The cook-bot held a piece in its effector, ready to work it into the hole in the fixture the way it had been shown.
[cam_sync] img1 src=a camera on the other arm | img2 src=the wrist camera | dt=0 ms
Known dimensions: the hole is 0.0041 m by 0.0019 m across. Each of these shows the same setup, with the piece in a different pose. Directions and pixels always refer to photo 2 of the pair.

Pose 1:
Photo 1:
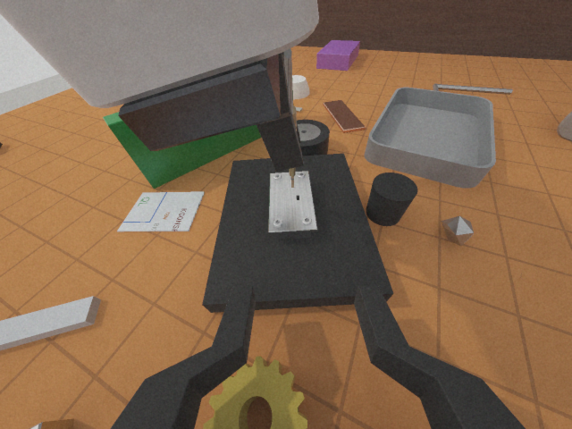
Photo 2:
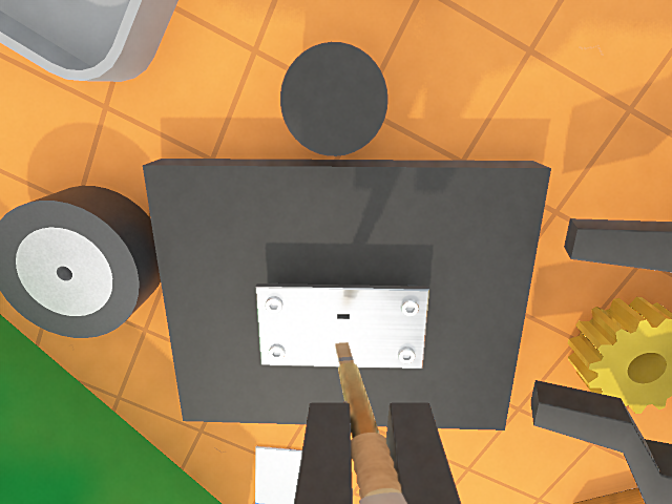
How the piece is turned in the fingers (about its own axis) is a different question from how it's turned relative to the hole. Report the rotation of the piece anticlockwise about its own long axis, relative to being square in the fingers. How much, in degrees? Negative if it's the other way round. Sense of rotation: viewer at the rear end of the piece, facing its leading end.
0
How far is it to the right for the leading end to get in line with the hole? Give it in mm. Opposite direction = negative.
0.0
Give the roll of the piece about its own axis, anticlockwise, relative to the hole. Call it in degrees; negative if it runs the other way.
0
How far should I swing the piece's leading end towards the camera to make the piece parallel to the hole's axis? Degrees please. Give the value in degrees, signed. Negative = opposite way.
1
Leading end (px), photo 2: [341, 344]

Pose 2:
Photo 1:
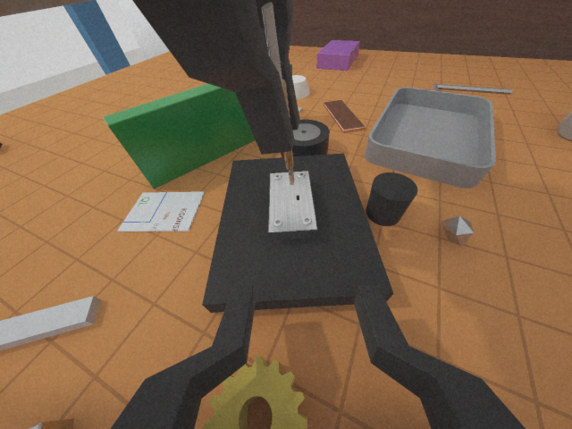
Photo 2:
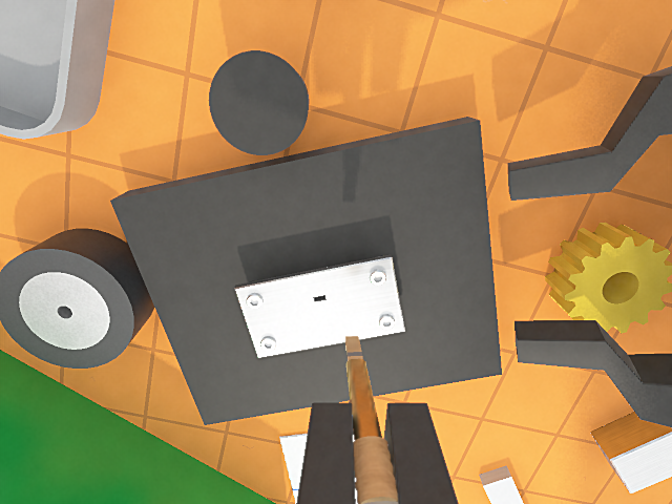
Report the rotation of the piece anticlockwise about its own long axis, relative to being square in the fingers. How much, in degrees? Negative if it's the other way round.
0
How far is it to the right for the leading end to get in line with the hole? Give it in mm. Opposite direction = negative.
-9.6
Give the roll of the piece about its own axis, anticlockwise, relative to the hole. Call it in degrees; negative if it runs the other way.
-12
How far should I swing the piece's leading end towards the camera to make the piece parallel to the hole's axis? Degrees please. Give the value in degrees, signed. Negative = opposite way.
-3
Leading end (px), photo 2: [351, 338]

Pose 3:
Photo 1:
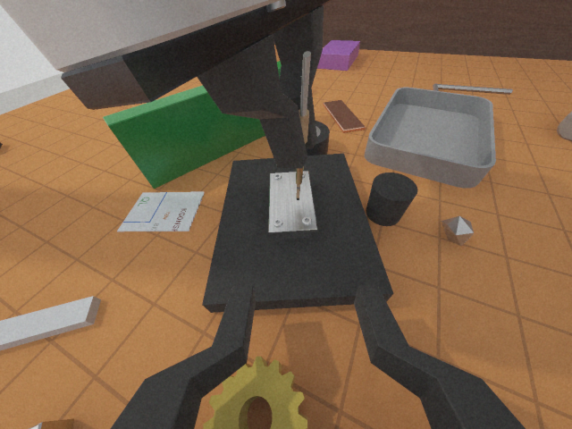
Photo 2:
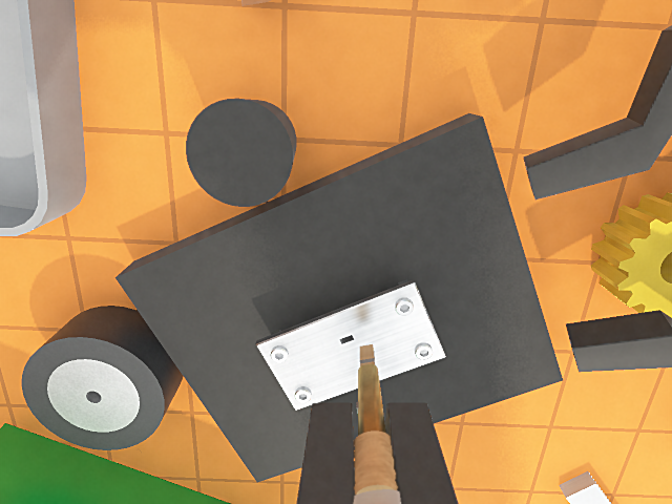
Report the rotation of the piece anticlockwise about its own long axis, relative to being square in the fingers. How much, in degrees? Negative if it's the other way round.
12
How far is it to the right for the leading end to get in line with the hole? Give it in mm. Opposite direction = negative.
-5.5
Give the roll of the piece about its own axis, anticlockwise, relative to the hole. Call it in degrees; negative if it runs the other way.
-12
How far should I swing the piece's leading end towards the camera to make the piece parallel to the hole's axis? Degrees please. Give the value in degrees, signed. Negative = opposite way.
3
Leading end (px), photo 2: [366, 347]
